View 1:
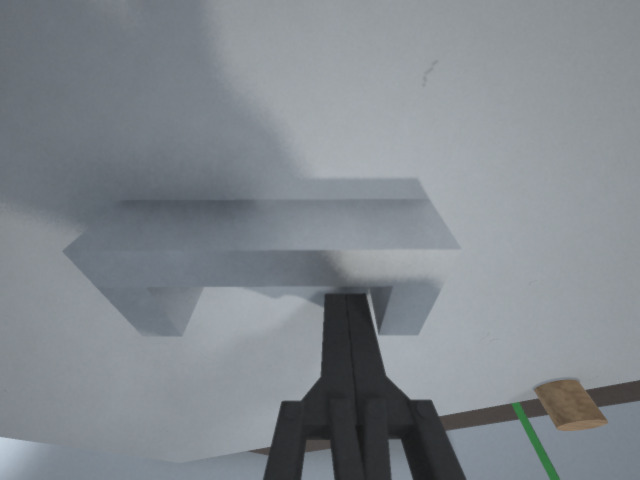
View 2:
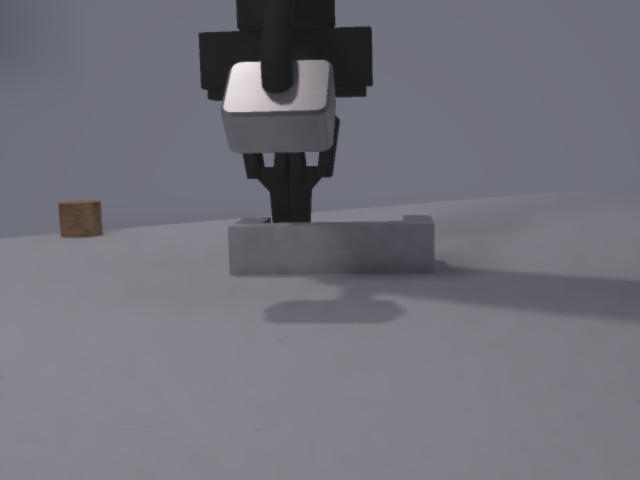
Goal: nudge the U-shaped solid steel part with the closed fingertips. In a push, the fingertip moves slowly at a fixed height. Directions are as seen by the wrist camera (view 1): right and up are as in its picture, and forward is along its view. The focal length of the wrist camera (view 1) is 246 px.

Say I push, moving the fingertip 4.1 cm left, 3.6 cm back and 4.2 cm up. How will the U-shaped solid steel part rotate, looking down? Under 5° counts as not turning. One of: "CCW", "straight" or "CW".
straight

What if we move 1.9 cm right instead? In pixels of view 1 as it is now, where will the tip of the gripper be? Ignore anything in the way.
(383, 306)

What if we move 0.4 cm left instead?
(335, 306)
